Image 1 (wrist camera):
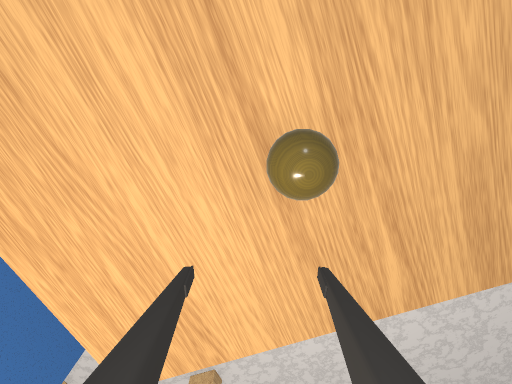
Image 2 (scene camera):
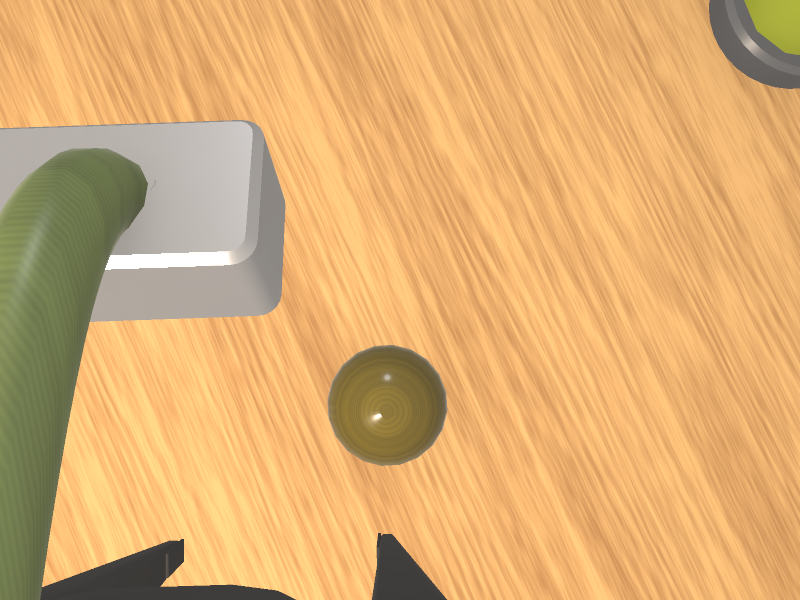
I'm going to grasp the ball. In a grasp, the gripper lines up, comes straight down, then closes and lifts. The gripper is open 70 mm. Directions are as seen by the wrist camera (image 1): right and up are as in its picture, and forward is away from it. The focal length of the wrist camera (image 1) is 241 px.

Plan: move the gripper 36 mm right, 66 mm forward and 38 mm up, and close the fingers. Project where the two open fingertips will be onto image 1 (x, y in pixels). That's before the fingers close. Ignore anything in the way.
[257, 199] and [340, 200]

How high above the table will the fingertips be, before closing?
38 mm

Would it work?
No

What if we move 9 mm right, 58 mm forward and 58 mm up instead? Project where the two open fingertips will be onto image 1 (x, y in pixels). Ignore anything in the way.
[223, 175] and [309, 176]

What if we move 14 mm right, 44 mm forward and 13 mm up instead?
[227, 235] and [321, 235]
